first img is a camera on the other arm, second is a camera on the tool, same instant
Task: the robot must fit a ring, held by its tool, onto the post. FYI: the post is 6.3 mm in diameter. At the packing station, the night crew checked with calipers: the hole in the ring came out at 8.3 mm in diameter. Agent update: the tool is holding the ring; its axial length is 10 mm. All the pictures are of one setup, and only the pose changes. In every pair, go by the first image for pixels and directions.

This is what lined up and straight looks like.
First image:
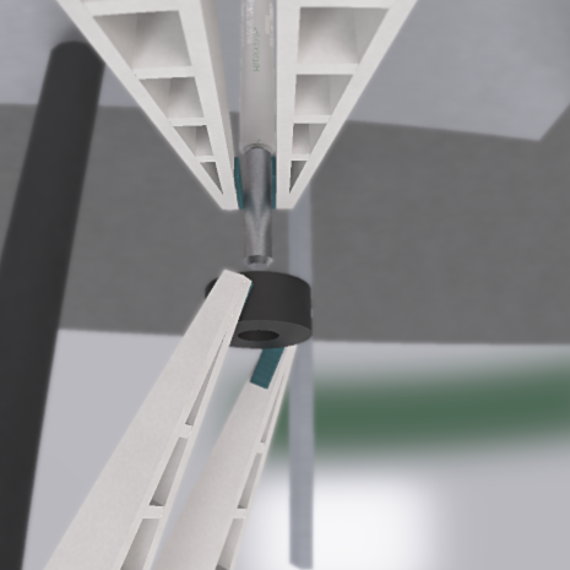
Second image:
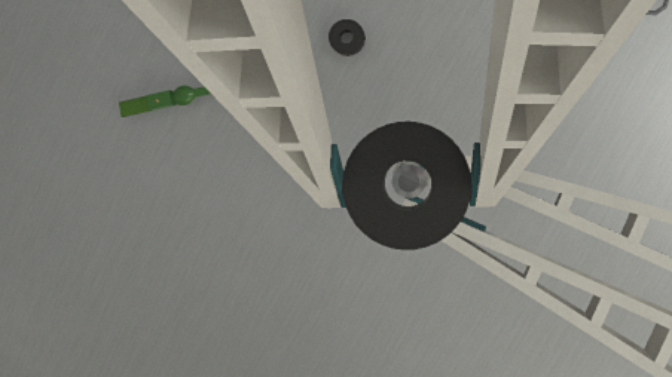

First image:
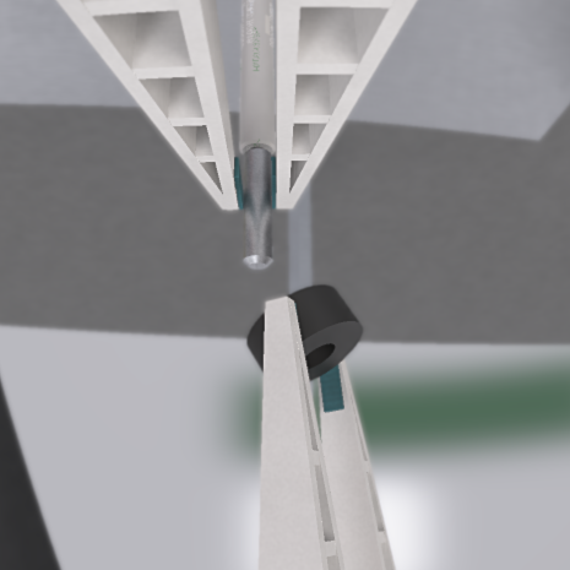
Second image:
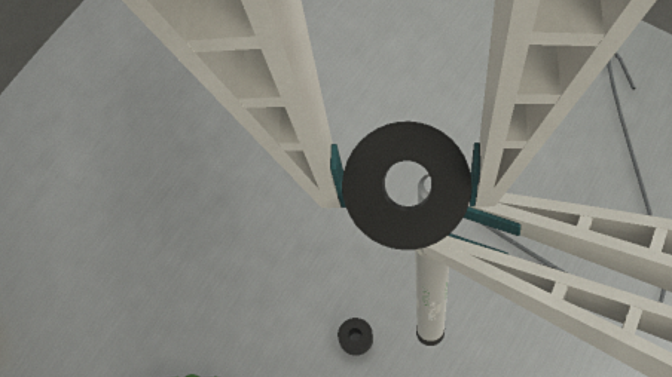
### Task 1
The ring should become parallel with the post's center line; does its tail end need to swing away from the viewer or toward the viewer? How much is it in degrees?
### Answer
Away, 12.8°
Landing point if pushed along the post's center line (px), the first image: (291, 269)
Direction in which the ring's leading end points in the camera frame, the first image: [-0.48, -0.71, 0.51]

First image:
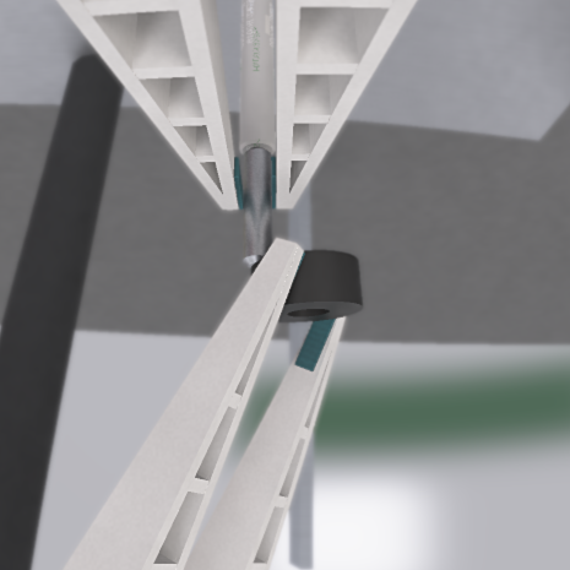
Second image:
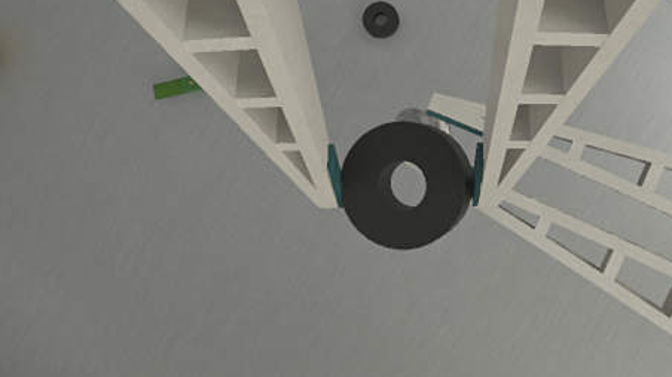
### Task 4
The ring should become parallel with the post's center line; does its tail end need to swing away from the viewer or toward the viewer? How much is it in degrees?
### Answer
Toward, 7.0°
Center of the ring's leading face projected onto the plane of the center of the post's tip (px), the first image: (304, 257)
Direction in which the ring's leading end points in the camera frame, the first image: [-0.06, -0.96, 0.26]

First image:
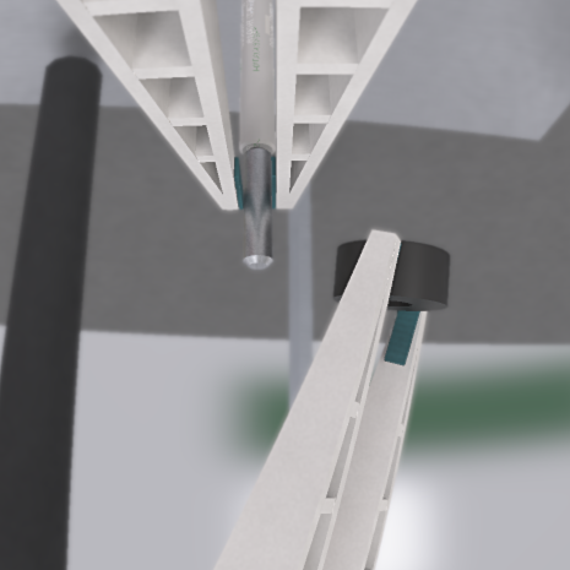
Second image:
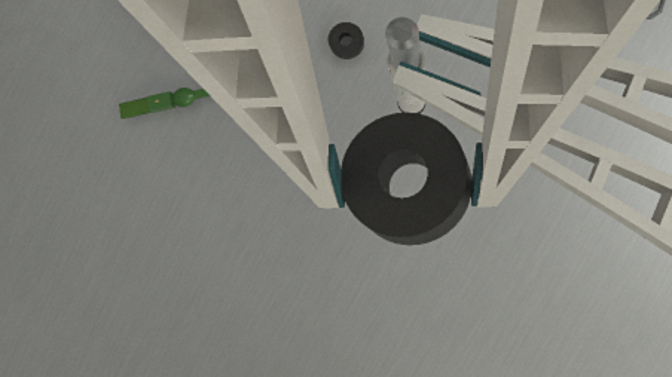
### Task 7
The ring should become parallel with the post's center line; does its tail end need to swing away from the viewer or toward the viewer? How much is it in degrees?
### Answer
Toward, 11.2°
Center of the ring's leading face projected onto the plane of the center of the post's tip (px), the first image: (392, 239)
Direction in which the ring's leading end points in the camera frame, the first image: [0.10, -0.98, 0.18]

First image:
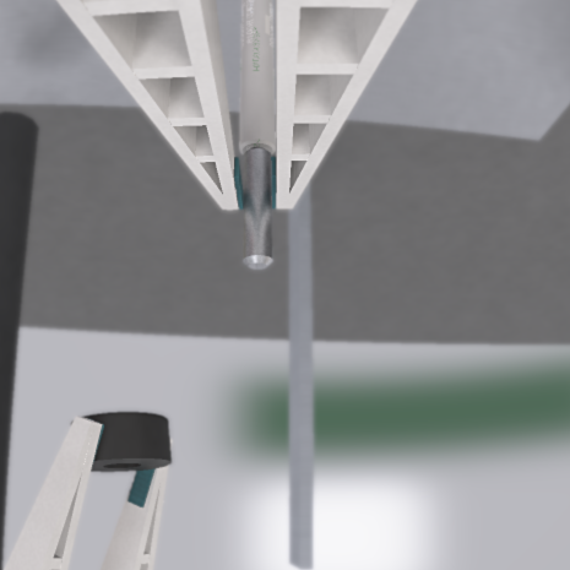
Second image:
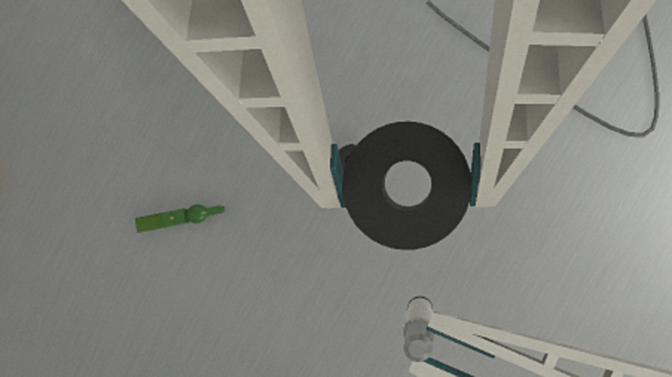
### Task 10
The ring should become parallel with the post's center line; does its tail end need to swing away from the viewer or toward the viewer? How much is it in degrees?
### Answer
Away, 3.2°
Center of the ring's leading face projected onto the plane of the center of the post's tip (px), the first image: (126, 291)
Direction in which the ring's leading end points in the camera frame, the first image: [-0.12, -0.90, 0.41]

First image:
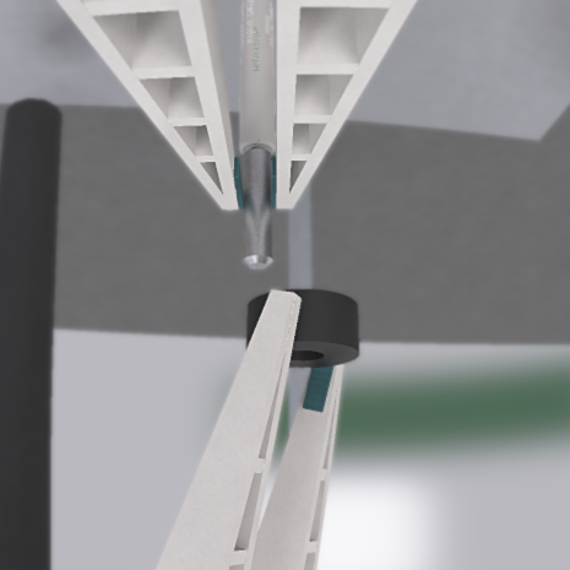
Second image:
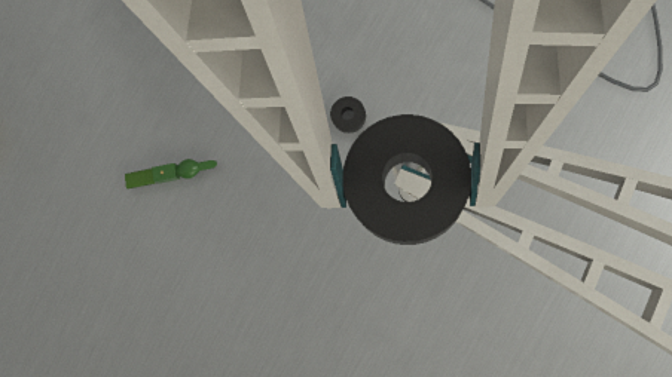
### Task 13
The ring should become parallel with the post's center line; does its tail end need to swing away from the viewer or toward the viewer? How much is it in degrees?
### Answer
Toward, 0.1°
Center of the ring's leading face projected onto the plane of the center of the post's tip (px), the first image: (301, 256)
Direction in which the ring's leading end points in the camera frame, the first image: [0.02, -0.93, 0.37]
